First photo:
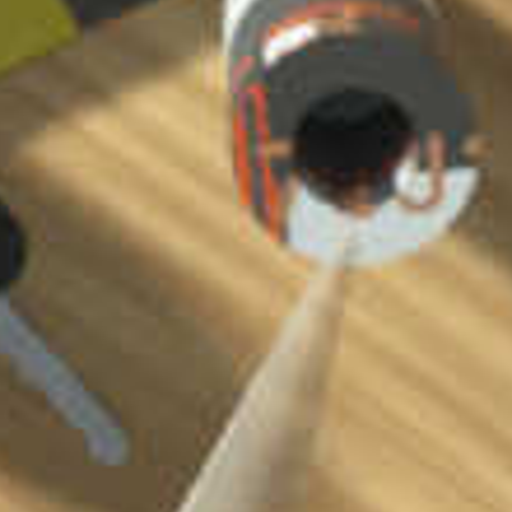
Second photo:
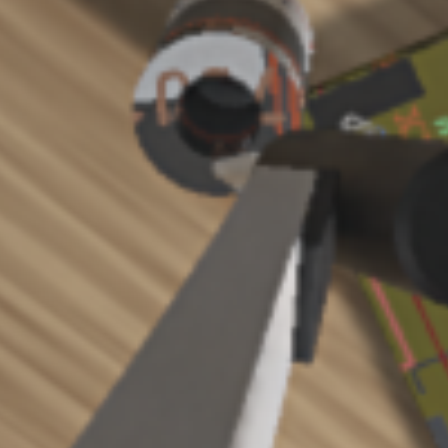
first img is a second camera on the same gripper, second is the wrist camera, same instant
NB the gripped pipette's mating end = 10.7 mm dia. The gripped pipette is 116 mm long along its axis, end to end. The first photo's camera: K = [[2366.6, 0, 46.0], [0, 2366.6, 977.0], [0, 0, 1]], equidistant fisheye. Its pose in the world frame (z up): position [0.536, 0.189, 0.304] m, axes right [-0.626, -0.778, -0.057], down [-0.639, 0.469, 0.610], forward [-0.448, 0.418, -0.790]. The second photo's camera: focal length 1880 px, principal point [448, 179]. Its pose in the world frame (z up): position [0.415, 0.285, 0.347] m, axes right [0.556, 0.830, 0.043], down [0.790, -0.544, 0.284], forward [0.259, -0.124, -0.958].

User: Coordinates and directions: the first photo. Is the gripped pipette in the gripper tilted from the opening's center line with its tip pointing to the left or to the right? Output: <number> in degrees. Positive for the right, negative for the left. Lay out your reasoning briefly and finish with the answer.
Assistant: Tip at [347, 240]
30 mm back along its center line: [276, 424]
If it were straight, that would be at [367, 359]
The difference has a component of 102.2 px to the left
At about 11.58 px/mm, that's 102.2 / 11.58 = 8.8 mm
Its rear end leans asin(8.8 / 30) = 17° that way, so its tip points to the right
So: 17

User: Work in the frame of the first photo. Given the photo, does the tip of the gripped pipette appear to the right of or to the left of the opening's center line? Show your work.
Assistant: Tip at [347, 240], opening at [355, 149]
Gap along the axis ≈ 29.3 mm
Pushed straight in, it lands at [332, 150]
Its miss has a component of 22.7 px to the left
Scale that way ≈ 9.27 px/mm
Offset = 22.7 / 9.27 = 2.4 mm
So: left

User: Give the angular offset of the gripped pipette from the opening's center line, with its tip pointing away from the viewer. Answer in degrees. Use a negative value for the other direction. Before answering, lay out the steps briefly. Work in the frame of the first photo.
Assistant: Tip at [347, 240]
30 mm back along its center line: [276, 424]
If it were straight, that would be at [367, 359]
The difference has a component of 57.7 px away from the viewer
At about 10.58 px/mm, that's 57.7 / 10.58 = 5.5 mm
Its rear end leans asin(5.5 / 30) = 11° that way, so its tip points toward the viewer
So: -11

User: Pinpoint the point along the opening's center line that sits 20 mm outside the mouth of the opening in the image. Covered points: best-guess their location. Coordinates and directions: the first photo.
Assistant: [367, 209]

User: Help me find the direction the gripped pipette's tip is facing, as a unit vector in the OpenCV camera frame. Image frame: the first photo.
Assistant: [0.30, -0.76, 0.58]

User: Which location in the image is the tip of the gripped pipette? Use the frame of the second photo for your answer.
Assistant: [219, 167]

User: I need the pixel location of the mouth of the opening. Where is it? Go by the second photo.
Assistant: [217, 116]

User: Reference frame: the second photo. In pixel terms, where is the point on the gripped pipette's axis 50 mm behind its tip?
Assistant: [300, 186]

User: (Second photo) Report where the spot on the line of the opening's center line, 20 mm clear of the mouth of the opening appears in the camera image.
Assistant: [207, 149]

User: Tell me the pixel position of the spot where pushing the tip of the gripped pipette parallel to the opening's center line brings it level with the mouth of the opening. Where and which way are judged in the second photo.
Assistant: [233, 116]
